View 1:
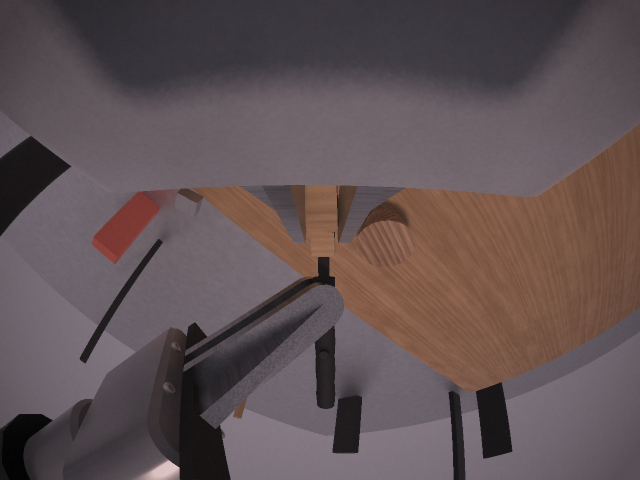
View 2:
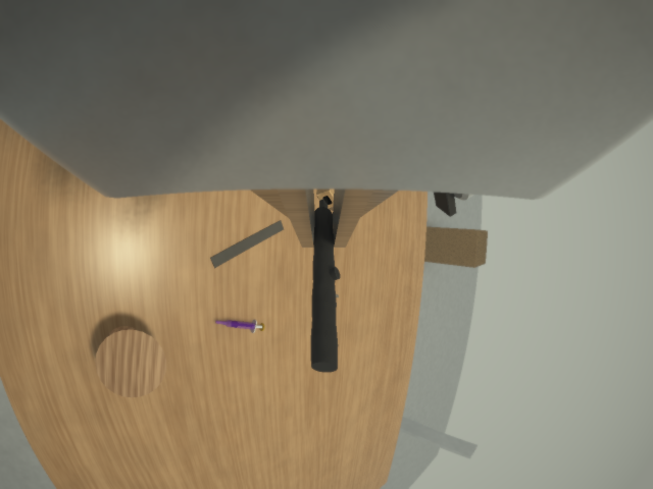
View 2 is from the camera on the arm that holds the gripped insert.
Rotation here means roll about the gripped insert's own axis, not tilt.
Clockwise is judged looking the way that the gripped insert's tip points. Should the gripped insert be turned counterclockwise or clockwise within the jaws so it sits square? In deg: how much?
clockwise, 29.6 degrees
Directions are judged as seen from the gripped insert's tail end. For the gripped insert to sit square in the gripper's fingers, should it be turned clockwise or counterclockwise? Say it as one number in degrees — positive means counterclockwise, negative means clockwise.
-29.6
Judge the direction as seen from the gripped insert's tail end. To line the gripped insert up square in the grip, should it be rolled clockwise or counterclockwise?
clockwise
